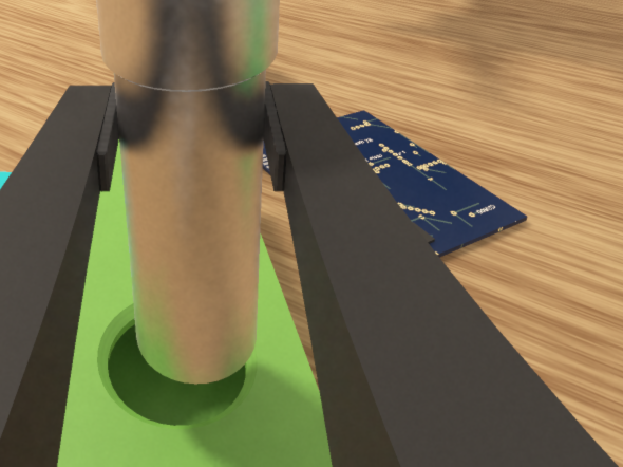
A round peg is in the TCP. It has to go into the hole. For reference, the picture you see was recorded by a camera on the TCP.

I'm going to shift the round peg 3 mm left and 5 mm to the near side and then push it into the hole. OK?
Not yet. That move goes the wrong way. Swing the round peg's tail end 3 deg right, pivoting on its bottom. Move the round peg 3 mm left and 5 mm to the far side. Then push it straight in.

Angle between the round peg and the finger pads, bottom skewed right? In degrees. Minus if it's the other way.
1
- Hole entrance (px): (177, 353)
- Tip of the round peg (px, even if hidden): (196, 338)
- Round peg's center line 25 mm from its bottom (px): (193, 215)
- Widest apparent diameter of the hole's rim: 140 px
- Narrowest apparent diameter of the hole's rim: 117 px

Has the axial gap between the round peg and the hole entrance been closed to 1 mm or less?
No
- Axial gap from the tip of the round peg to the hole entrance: 10 mm
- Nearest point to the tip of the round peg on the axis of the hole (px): (178, 310)
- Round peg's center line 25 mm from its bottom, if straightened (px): (203, 212)
